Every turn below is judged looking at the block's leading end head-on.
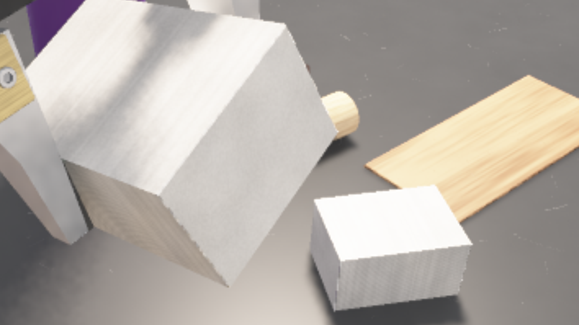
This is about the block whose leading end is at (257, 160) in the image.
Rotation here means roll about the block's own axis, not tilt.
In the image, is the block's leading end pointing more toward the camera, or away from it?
toward
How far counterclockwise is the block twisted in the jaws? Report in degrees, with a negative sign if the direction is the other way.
16
